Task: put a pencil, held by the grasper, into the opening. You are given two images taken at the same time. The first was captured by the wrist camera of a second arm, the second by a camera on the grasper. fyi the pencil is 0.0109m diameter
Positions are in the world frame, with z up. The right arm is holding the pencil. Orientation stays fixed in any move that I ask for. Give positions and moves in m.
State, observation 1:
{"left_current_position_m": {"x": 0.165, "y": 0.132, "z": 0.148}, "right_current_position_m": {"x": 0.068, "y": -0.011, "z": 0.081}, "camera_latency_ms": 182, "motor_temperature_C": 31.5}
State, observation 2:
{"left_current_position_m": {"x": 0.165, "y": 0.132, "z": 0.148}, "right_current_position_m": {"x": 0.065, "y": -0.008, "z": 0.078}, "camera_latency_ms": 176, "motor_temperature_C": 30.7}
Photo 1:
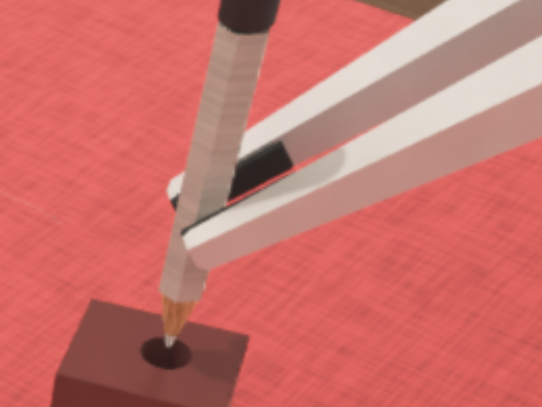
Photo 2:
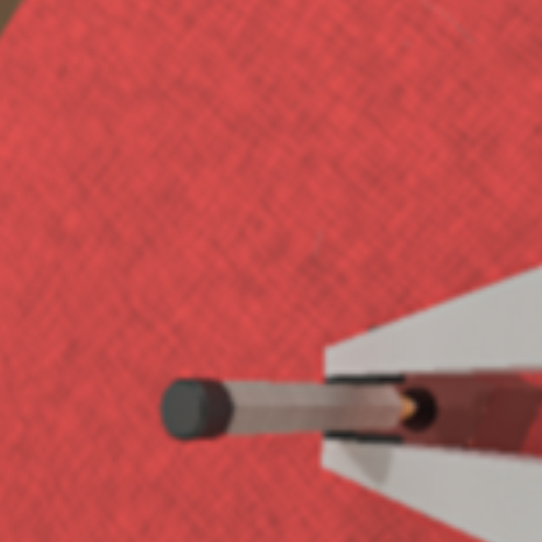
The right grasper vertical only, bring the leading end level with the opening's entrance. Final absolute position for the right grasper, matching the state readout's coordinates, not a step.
{"x": 0.065, "y": -0.008, "z": 0.076}
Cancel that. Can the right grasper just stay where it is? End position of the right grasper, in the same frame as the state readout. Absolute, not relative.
{"x": 0.065, "y": -0.008, "z": 0.078}
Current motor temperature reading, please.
30.7 C
